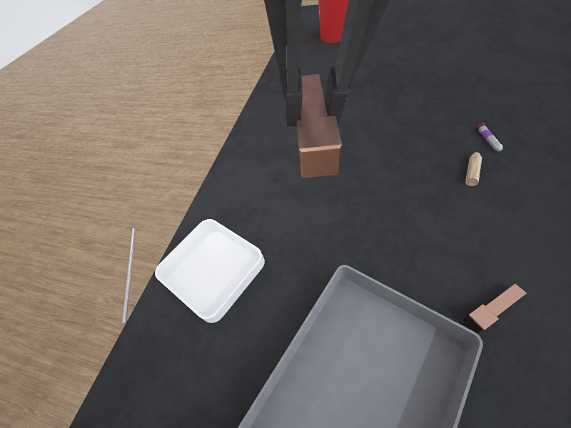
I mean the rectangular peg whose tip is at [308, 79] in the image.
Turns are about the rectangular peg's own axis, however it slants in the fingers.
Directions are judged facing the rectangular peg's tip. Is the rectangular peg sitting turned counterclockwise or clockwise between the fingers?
clockwise
